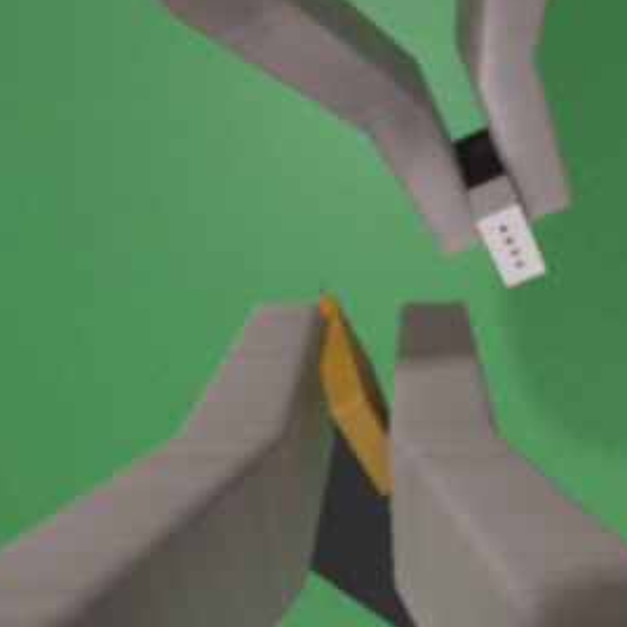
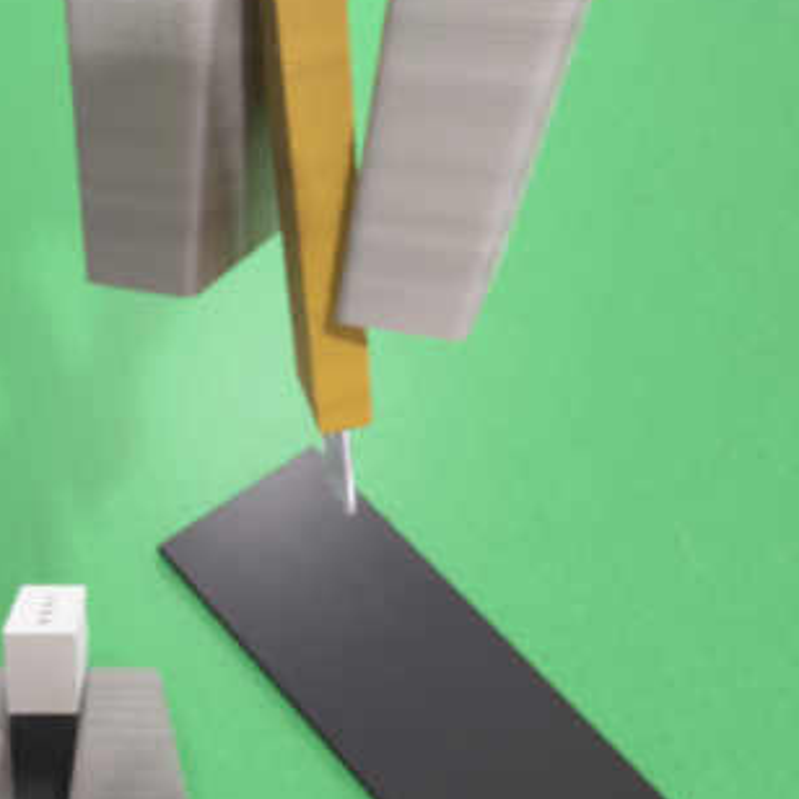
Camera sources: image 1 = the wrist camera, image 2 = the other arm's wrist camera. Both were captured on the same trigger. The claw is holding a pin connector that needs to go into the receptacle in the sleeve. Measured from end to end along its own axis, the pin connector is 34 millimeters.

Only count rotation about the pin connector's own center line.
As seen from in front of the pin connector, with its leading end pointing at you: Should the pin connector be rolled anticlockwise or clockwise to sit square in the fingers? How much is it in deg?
Anticlockwise, 24 deg

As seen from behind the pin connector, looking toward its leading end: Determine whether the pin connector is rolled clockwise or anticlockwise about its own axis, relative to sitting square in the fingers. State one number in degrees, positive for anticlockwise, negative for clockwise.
24

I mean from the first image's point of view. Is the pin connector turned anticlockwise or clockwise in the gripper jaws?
Anticlockwise
